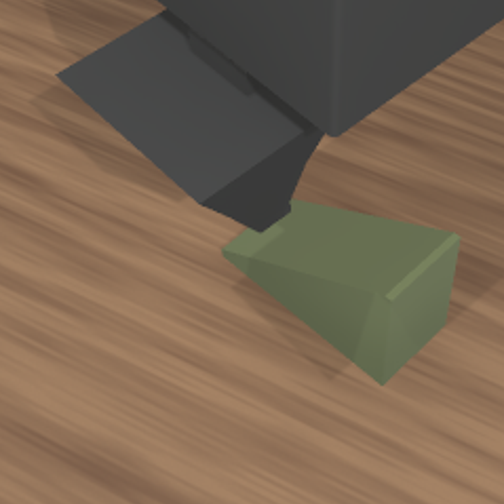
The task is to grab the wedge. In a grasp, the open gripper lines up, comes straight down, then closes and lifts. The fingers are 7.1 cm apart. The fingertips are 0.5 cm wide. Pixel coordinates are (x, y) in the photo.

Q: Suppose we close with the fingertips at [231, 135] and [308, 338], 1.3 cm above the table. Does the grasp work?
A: No
